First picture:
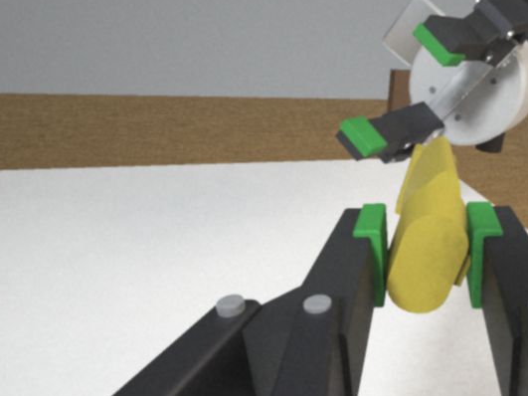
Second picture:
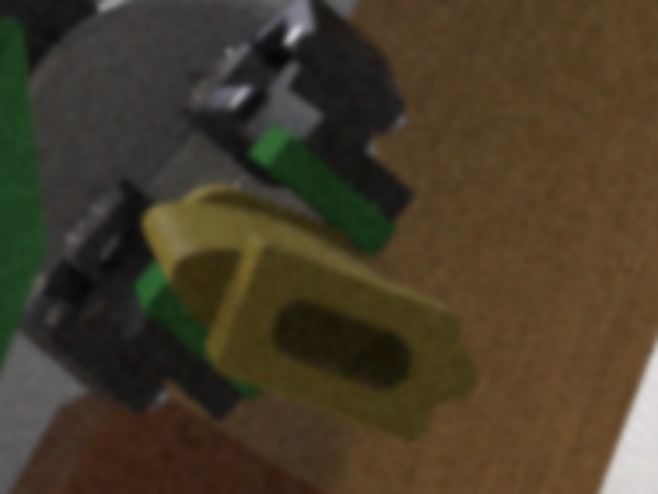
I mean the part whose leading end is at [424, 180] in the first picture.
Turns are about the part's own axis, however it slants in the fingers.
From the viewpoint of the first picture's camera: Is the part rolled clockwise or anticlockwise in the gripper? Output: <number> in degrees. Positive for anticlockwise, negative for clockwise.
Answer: -20
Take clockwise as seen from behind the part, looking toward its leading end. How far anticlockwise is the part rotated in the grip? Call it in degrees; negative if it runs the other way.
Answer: -20
